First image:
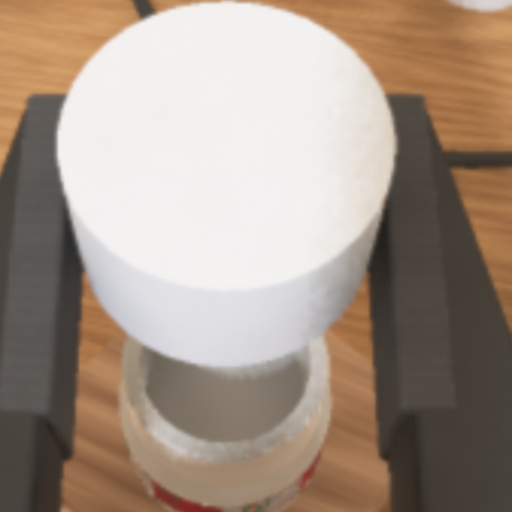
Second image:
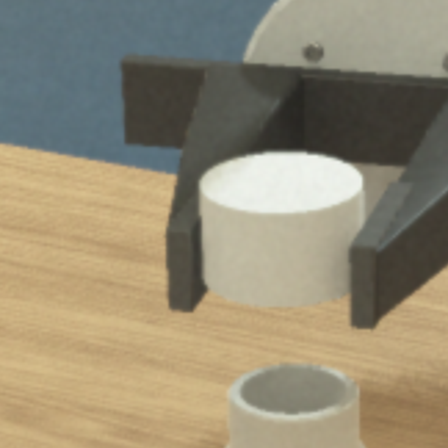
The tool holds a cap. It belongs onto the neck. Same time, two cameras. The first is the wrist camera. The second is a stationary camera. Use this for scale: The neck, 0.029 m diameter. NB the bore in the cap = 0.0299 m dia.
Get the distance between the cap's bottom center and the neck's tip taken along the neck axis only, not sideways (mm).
29.6 mm
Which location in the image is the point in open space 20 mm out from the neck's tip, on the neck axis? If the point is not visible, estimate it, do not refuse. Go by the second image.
(291, 307)
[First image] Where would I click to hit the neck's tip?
(225, 361)
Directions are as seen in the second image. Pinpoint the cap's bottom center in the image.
(284, 276)
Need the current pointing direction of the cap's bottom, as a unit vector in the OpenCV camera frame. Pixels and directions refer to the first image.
[0.00, 0.56, 0.83]
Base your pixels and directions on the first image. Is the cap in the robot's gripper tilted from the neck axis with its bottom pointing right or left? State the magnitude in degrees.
0°
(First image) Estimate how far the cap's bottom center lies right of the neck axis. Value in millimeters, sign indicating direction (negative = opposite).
0.0
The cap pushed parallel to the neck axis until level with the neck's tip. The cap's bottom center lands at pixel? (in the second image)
(287, 400)
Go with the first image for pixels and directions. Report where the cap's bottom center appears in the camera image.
(225, 230)
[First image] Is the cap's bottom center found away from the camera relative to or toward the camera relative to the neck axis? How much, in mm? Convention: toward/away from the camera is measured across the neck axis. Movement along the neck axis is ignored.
away, 5.3 mm
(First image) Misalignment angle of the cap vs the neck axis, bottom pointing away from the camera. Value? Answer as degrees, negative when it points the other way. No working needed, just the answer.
0
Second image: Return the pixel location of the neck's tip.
(293, 390)
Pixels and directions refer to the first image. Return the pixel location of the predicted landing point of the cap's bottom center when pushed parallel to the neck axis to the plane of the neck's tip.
(225, 326)
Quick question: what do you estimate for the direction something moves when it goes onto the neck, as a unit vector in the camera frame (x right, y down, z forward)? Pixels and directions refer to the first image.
[0.00, 0.57, 0.82]
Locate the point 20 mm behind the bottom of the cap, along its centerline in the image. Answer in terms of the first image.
(226, 141)
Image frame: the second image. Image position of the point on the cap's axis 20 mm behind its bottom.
(281, 188)
